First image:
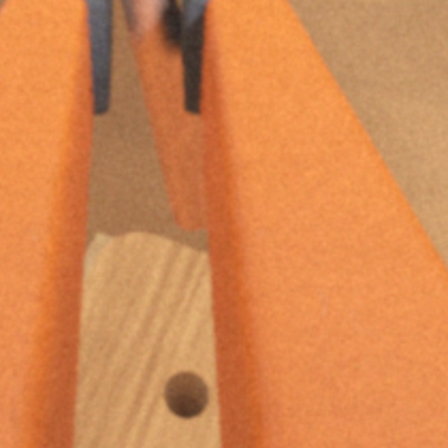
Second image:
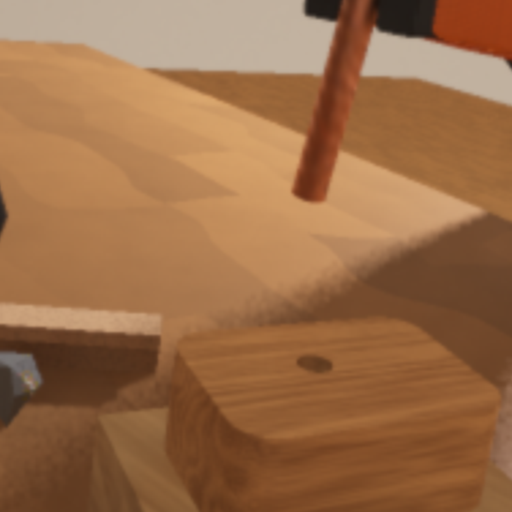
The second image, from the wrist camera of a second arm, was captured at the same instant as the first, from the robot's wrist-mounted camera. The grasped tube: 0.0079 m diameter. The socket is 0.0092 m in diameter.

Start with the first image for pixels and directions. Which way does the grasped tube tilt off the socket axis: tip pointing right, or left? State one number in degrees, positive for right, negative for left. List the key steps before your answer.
Tip at (194, 211)
30 mm back along its center line: (169, 92)
If it were straight, that would be at (201, 94)
The difference has a component of 32.3 px left
At about 6.5 px/mm, that's 32.3 / 6.5 = 5.0 mm
Its upper end leans asin(5.0 / 30) = 10° that way, so its tip points right
Answer: 10

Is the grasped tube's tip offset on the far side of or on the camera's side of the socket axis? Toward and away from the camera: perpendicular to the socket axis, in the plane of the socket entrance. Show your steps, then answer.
The first image: tip at (194, 211), socket at (186, 394)
The second image: tip at (308, 195), socket at (314, 363)
Let g be the gap along the axis, d the offset away from the first image's camera, and s the offset to the right in the first image
s ≈ -0.6 mm
In the first image it looks 28.4 mm out along the axis: 0.41 g + 0.91 d = 28.4
In the second image it looks 36.2 mm out along the axis: 0.9 g - 0.32 d + 0.29 s = 36.2
Solving: g = 44.4 mm, d = 11.2 mm
Answer: Far side
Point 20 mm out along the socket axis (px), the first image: (189, 344)
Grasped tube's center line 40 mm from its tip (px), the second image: (354, 26)
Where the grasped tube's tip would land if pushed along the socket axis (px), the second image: (282, 375)
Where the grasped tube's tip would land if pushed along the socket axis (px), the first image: (186, 337)

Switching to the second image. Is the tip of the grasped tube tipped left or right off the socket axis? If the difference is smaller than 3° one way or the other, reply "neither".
Left

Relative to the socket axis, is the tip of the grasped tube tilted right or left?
Left
